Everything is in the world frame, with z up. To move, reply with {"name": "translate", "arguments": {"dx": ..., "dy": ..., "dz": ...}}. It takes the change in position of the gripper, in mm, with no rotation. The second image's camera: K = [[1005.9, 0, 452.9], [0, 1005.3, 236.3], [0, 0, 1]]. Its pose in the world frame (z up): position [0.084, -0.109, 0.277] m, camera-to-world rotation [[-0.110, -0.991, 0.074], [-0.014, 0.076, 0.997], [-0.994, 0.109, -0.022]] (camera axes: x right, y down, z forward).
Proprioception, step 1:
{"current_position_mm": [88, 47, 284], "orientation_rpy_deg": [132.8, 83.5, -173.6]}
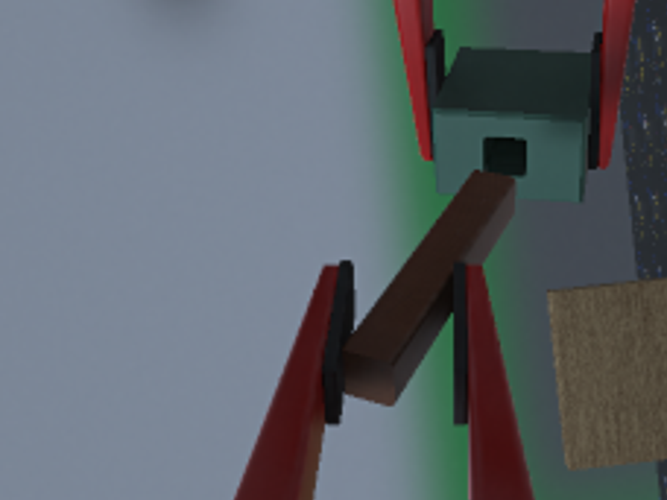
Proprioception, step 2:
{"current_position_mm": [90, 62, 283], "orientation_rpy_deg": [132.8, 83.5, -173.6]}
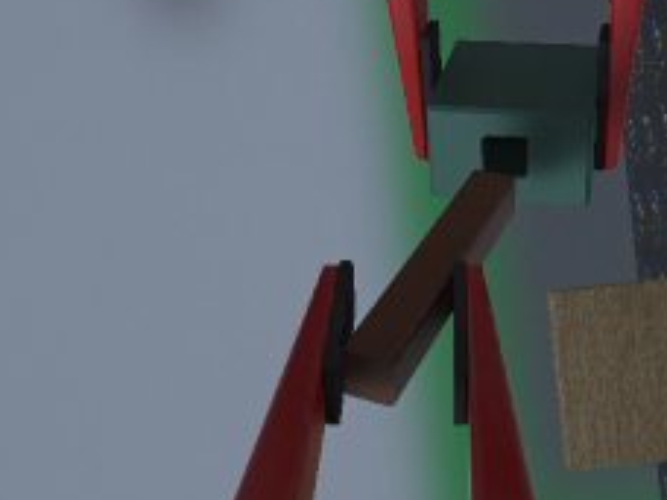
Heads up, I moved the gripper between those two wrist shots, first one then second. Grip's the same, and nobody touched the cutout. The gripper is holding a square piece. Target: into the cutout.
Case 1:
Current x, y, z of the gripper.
[90, 62, 283]
